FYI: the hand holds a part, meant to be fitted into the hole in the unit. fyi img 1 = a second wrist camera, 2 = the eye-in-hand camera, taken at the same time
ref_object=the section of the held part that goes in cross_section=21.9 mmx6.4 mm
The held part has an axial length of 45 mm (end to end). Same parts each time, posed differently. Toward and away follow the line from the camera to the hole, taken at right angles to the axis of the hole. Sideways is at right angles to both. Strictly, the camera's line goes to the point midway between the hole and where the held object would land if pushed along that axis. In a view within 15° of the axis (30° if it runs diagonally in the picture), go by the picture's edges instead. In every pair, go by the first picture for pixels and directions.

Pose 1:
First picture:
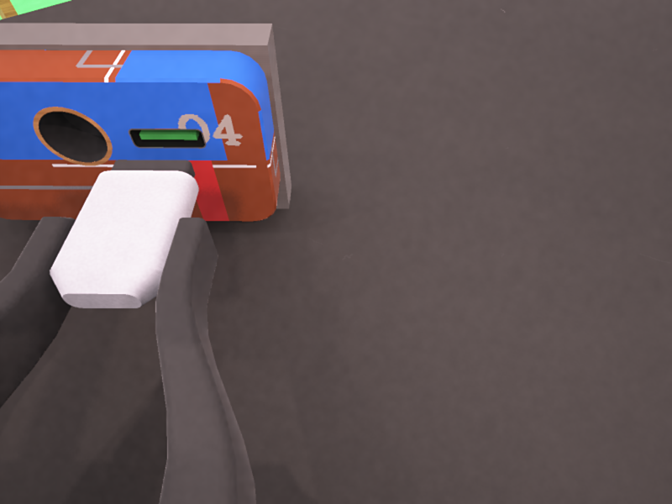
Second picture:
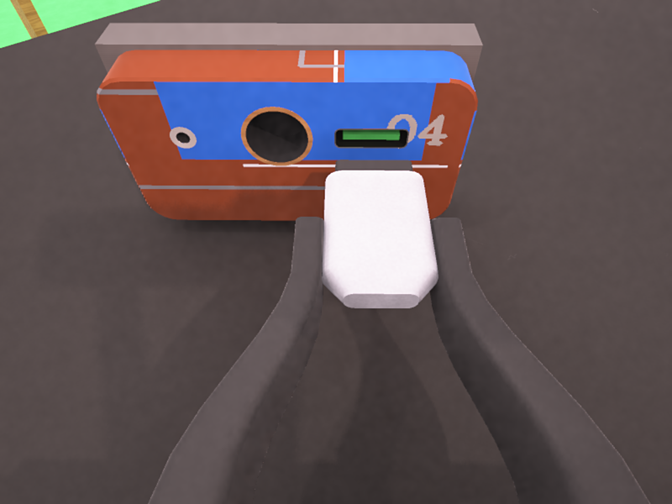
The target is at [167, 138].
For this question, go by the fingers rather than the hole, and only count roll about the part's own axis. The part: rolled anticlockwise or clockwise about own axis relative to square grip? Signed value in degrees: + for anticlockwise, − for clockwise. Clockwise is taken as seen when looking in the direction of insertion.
0

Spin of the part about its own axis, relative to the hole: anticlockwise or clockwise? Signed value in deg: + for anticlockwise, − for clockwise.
0

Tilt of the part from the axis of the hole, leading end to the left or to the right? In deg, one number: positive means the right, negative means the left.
0
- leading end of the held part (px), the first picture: [156, 167]

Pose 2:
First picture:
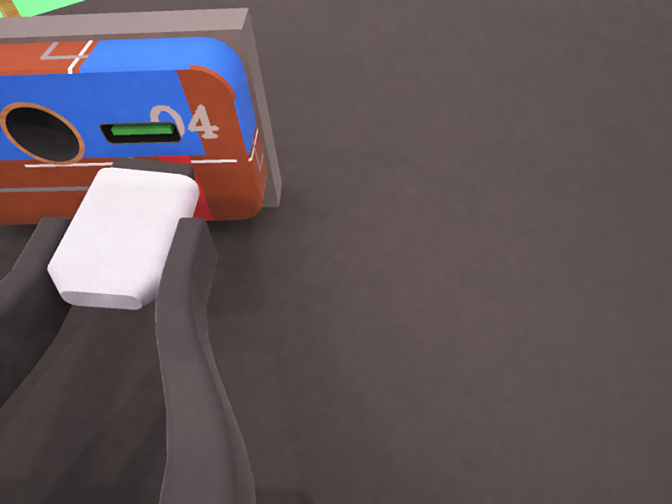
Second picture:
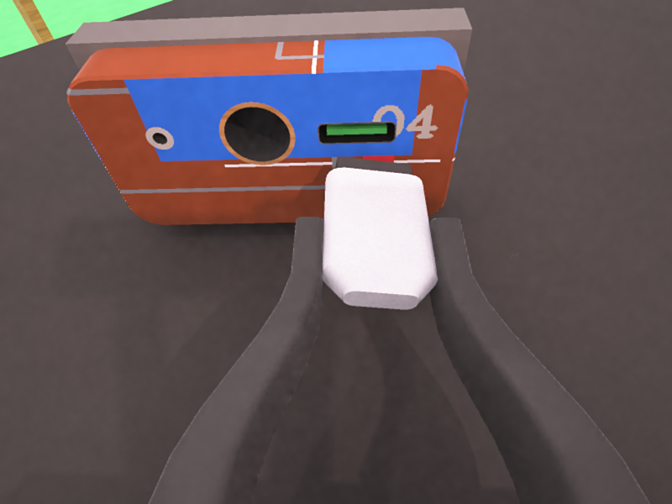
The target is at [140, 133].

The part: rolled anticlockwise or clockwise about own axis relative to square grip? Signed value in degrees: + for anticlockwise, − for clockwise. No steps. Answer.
-7

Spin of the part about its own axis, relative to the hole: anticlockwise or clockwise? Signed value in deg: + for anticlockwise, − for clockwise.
-10

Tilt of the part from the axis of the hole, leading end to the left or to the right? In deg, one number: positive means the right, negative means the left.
0
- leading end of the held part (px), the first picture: [156, 168]

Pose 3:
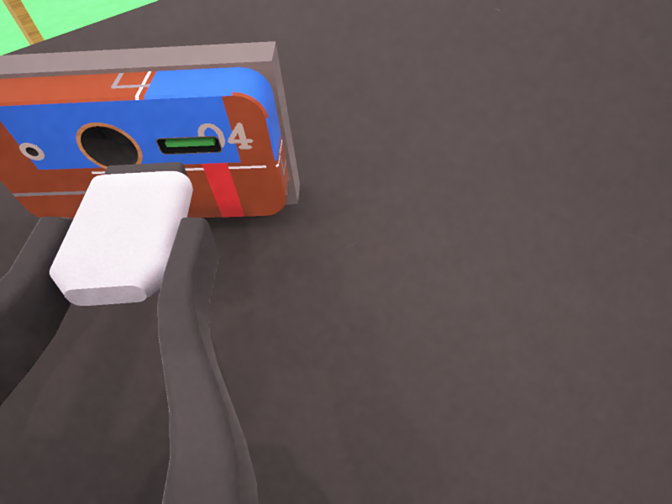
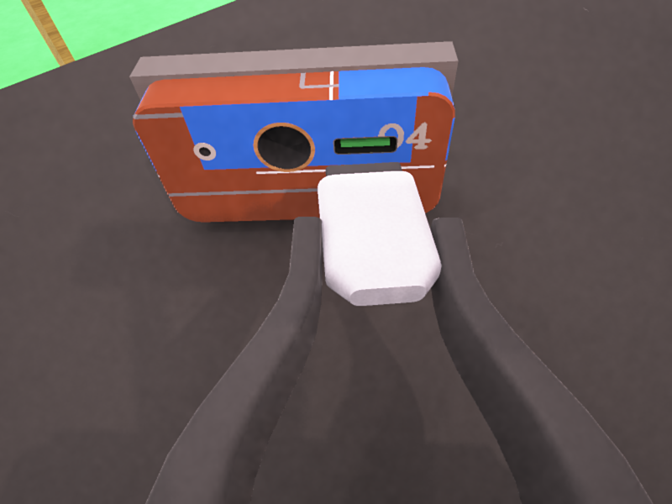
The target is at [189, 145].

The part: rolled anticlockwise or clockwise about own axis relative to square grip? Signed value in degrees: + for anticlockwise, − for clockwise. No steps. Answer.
0

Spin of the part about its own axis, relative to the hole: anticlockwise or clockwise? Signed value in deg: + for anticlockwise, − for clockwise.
-3

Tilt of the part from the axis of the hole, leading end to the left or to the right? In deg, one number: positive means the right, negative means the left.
-3
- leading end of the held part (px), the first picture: [148, 172]

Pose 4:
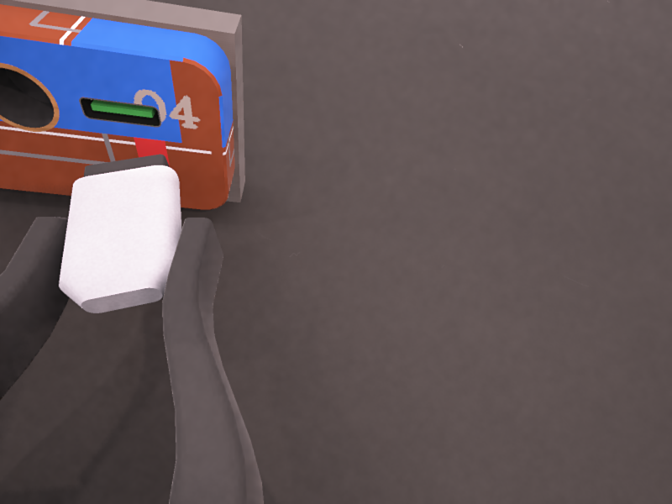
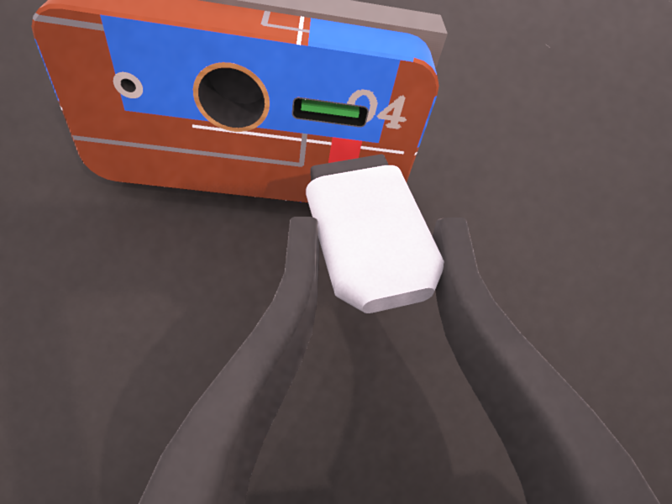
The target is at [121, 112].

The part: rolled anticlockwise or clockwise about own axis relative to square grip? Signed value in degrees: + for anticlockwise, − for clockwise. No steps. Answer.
-1

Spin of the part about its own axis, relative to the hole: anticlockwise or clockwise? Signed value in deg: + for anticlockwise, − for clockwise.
9

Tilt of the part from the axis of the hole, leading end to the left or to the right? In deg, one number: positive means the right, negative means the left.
-14
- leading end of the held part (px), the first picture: [128, 167]

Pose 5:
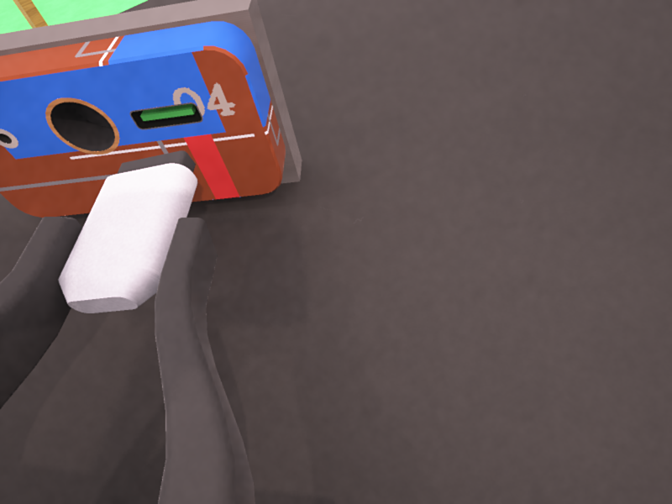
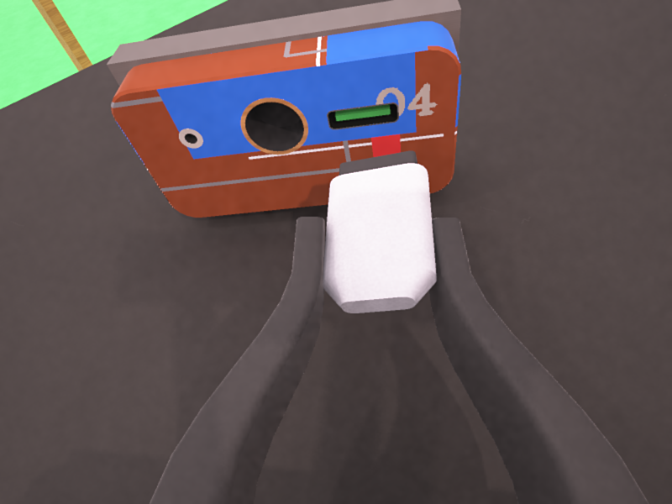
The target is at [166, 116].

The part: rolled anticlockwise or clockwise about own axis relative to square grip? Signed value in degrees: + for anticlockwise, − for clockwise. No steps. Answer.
17

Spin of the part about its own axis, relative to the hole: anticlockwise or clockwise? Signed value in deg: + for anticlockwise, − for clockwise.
8
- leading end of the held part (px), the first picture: [158, 164]

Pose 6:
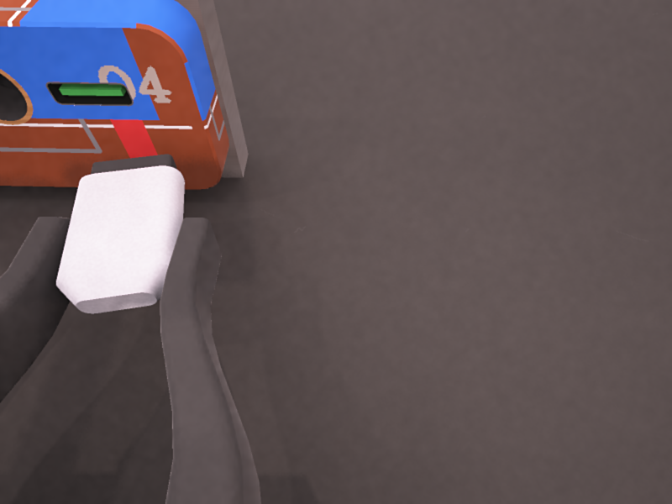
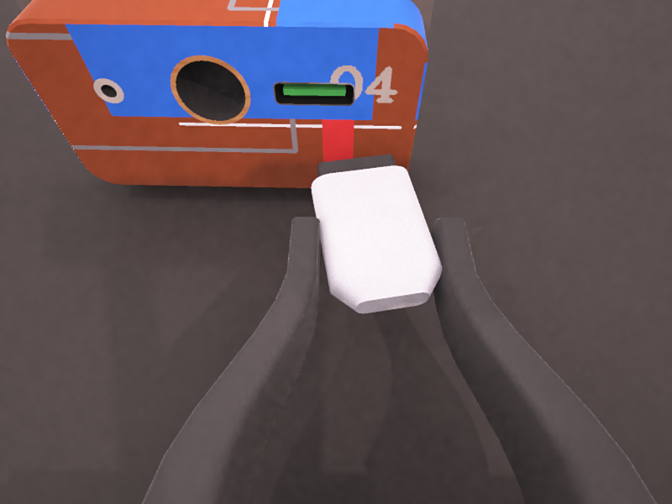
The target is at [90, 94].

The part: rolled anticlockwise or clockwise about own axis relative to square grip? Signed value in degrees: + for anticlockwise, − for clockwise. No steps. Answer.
0

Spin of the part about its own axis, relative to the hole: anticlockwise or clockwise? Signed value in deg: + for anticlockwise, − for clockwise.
0

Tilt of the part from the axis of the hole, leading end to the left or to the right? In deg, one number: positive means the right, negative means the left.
-9
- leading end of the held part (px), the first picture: [135, 165]
